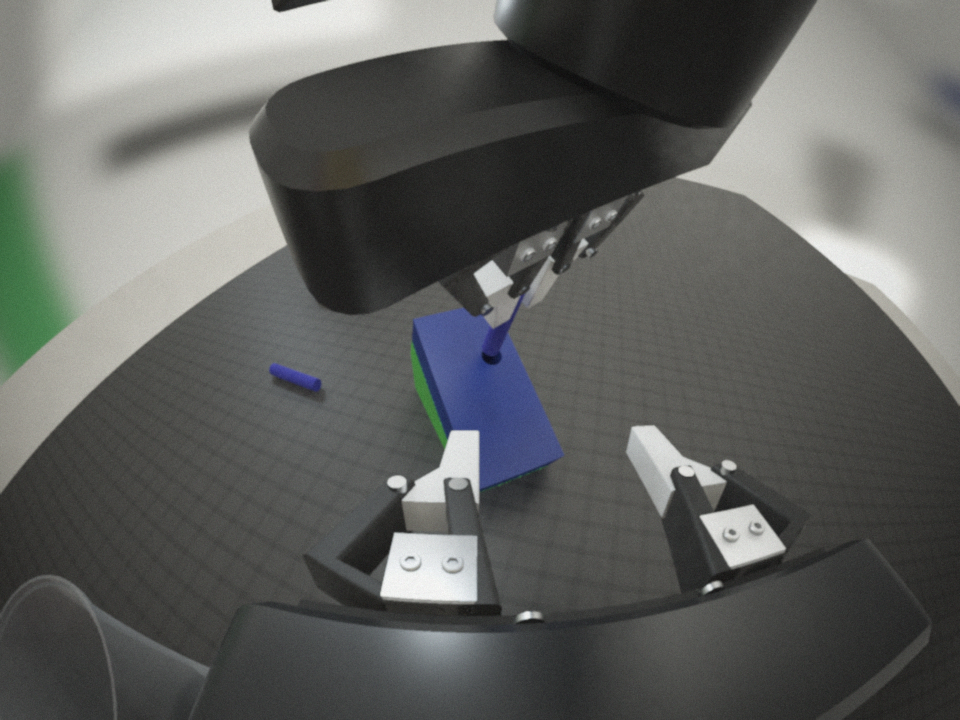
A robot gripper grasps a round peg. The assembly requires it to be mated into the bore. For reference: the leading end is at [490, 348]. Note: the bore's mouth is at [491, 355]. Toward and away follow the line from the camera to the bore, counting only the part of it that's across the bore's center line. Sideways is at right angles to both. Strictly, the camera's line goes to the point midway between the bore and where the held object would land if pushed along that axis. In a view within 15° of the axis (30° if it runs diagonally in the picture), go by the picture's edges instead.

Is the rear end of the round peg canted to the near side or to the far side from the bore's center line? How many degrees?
far side, 3 degrees
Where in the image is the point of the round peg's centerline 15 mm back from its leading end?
[498, 330]
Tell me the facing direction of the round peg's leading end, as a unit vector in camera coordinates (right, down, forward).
[-0.19, 0.51, 0.84]
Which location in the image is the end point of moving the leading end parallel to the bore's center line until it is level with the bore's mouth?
[488, 354]
